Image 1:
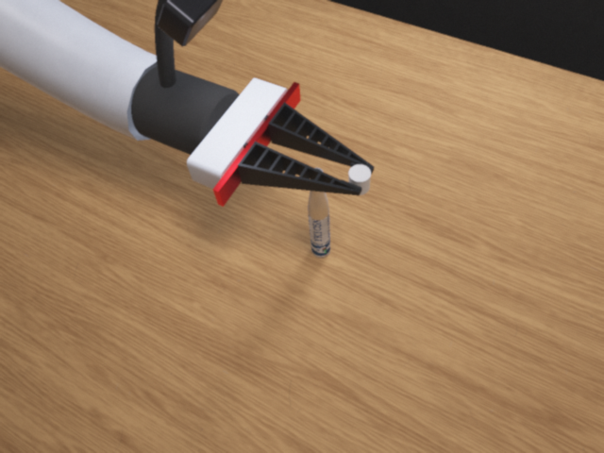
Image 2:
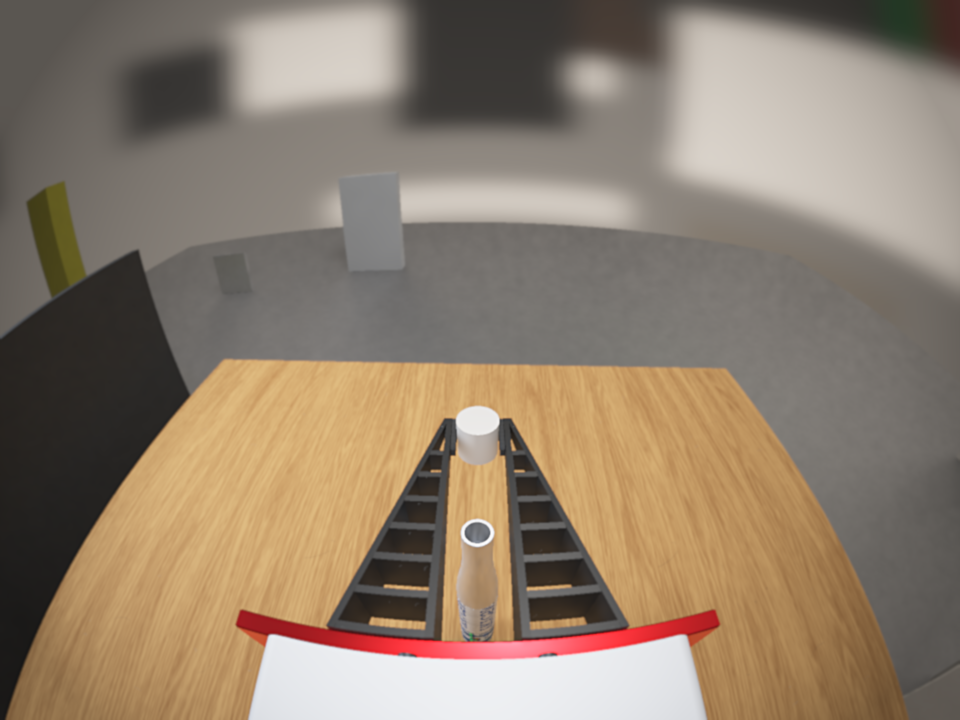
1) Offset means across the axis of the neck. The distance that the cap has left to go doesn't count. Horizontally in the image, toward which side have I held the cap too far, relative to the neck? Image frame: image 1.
The right.
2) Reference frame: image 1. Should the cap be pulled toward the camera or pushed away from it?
pushed
